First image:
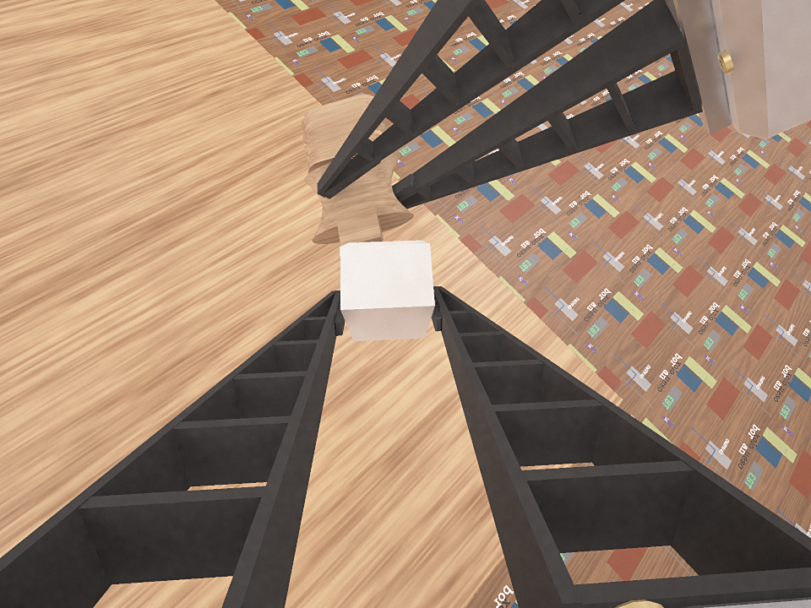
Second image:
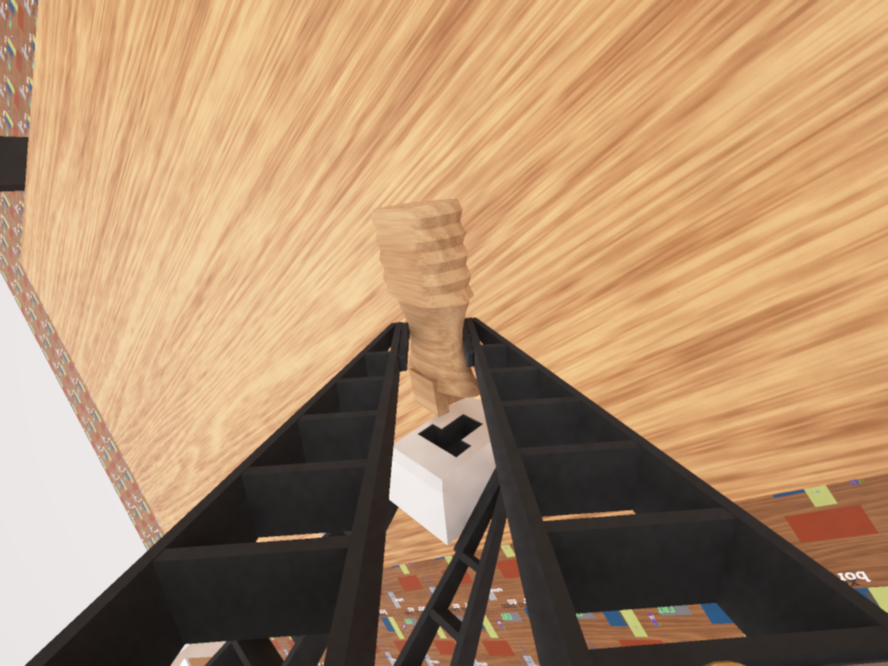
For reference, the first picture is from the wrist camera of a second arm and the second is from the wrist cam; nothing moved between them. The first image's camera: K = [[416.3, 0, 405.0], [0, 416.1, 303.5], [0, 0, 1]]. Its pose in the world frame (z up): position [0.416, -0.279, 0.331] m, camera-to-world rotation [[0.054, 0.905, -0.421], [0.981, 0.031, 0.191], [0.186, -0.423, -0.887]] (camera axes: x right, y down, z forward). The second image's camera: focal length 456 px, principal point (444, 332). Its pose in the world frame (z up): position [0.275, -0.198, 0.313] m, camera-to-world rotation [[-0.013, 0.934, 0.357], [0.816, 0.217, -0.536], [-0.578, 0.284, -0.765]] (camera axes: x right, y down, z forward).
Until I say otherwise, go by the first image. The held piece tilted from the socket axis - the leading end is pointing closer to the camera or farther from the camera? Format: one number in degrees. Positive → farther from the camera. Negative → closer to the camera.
-2
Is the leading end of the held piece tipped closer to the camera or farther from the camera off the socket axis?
closer
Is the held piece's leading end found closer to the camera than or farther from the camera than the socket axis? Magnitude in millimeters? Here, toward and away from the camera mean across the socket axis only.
farther, 2.7 mm
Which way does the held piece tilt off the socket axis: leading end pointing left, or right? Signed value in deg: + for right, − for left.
+8
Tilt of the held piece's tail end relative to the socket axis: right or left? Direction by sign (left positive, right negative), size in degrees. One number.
+8
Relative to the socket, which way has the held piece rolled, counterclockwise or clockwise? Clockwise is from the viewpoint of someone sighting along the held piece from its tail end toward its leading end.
clockwise
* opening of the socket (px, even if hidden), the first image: (384, 264)
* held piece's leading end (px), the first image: (366, 250)
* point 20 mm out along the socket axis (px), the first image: (382, 209)
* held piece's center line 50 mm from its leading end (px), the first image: (344, 129)
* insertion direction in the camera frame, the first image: [0.05, 0.95, -0.31]
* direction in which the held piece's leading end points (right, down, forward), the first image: [0.19, 0.93, -0.33]
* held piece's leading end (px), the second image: (445, 401)
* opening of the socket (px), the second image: (455, 431)
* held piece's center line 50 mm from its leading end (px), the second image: (416, 230)
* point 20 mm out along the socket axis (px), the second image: (450, 372)
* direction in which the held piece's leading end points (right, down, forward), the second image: [0.15, 0.94, 0.32]
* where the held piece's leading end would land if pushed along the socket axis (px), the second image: (446, 419)
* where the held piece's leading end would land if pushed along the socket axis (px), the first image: (366, 268)
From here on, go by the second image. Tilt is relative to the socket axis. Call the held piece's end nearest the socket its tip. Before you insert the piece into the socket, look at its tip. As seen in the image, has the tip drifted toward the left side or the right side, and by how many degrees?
The right side, 4 degrees
